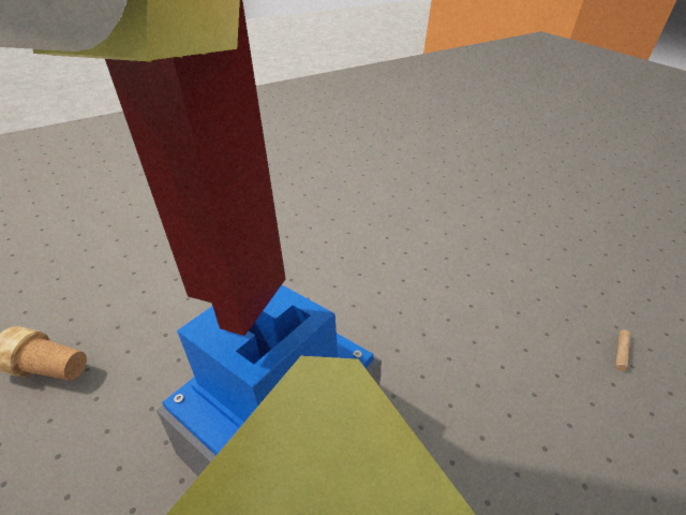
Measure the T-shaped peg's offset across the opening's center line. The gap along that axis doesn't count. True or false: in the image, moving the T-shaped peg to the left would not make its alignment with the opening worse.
False
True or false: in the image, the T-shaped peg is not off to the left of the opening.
False
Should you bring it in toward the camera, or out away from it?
Out away from it
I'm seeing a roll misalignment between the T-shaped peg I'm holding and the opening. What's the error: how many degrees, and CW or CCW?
18° CCW
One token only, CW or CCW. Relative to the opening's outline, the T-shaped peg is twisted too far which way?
CCW
